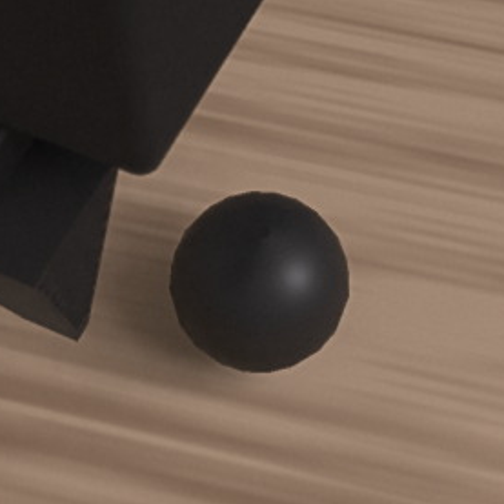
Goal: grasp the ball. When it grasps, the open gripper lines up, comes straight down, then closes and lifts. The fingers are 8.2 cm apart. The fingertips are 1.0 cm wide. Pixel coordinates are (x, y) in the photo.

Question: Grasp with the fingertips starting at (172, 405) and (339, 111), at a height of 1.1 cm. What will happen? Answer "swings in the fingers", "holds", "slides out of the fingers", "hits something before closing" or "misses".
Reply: holds
